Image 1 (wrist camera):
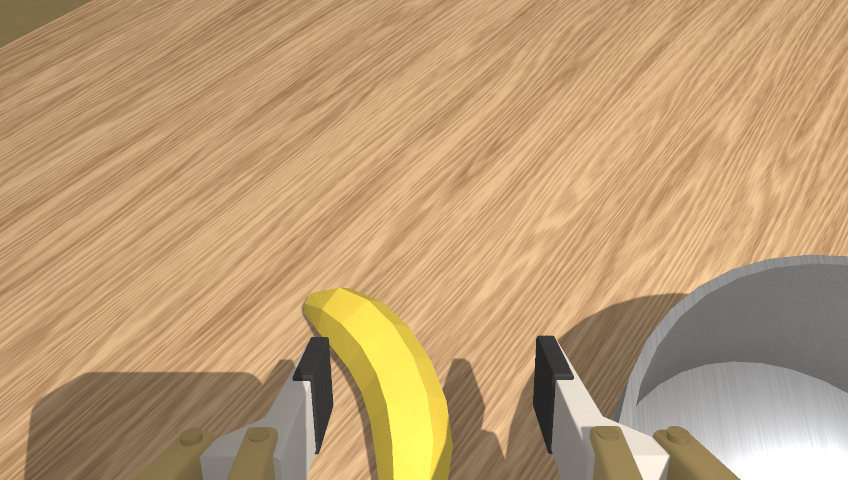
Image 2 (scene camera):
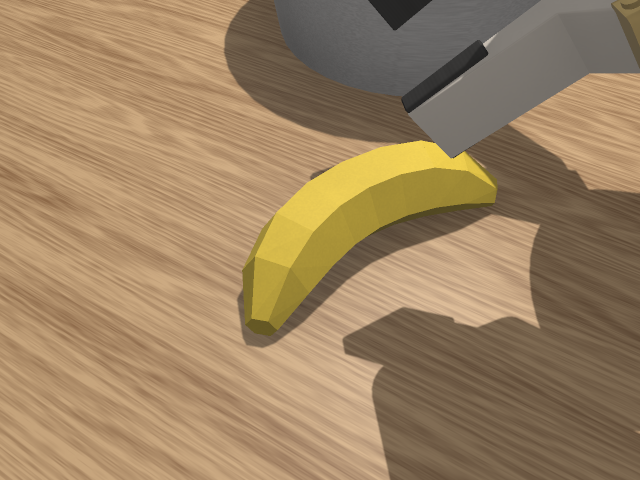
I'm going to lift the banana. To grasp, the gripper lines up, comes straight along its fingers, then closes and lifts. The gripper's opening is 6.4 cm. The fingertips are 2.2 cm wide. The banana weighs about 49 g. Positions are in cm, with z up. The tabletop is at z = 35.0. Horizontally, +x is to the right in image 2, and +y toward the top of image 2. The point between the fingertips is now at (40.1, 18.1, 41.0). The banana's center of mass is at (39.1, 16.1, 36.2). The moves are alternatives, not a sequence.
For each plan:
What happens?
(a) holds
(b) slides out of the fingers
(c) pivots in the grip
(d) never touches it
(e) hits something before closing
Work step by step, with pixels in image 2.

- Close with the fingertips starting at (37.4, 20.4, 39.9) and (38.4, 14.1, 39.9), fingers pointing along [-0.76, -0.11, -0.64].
Open fingertips: (313, 51) and (346, 175)
Their height above the table: 4.9 cm
Way in: clear.
Between the pads: nothing. They close 1.9 cm to the side of it.
Answer: d

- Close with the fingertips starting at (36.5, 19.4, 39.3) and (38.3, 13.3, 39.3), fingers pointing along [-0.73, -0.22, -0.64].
Open fingertips: (286, 83) and (343, 211)
Their height above the table: 4.3 cm
Way in: clear.
Between the pads: nothing. They close 1.1 cm to the side of it.
Answer: d
